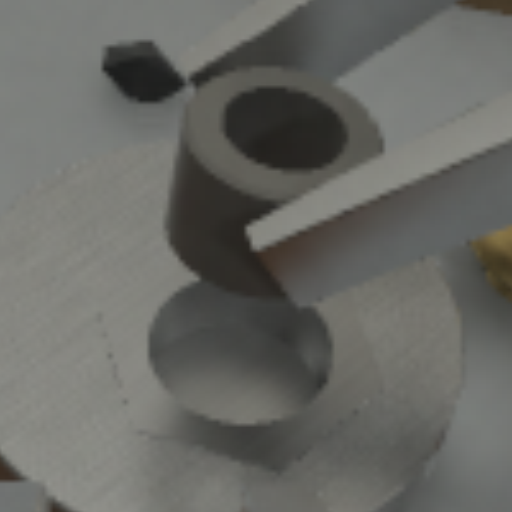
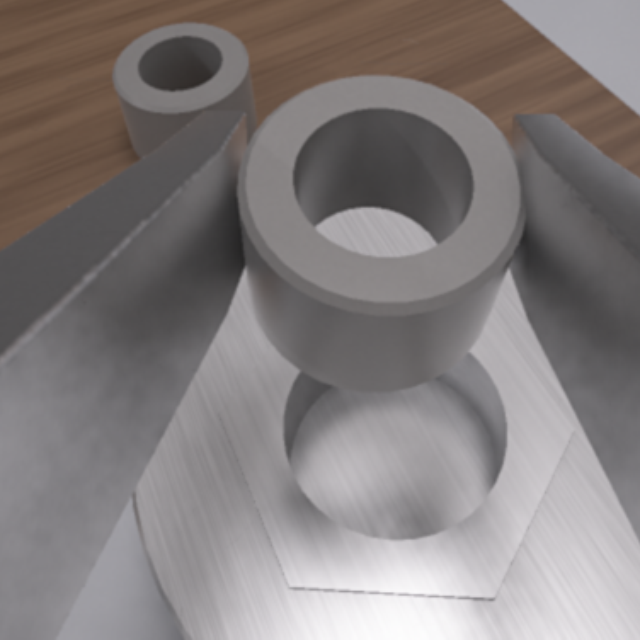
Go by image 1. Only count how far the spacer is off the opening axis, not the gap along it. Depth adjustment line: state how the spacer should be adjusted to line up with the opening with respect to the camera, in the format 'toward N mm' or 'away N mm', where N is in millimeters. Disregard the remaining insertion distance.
away 5.5 mm
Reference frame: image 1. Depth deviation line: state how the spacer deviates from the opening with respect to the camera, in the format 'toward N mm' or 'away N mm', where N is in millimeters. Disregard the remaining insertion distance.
toward 5.5 mm
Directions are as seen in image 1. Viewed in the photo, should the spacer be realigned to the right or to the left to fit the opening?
Right
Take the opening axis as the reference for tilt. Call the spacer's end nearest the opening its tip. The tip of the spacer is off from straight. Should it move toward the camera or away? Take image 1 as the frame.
away
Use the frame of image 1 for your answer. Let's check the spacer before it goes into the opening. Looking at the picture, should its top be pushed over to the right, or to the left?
Left
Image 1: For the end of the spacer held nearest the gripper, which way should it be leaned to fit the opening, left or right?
left
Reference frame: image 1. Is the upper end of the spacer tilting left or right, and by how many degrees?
Right, 4 degrees
